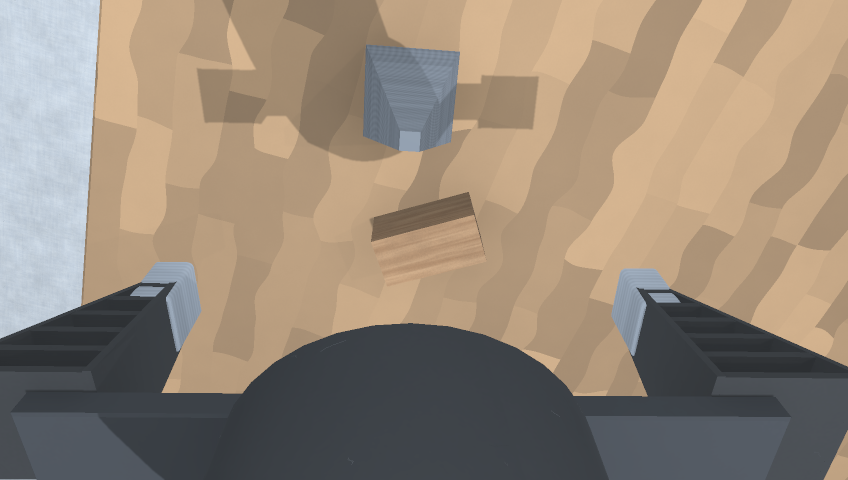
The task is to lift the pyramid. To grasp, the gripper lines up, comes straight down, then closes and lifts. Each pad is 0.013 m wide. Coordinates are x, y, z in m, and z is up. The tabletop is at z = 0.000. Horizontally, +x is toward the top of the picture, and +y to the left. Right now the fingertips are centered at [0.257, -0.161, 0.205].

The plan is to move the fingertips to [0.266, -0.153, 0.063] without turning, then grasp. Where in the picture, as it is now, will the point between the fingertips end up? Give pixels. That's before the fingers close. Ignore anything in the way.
[392, 113]

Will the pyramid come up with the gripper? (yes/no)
yes

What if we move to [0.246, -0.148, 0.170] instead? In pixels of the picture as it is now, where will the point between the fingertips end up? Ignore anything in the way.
[370, 262]

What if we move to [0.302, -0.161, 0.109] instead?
[408, 51]

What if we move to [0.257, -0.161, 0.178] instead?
[409, 243]

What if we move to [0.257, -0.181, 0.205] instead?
[486, 289]

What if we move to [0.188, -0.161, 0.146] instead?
[411, 357]

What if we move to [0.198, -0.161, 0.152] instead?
[411, 346]

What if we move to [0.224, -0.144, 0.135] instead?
[366, 266]

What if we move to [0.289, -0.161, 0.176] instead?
[407, 139]
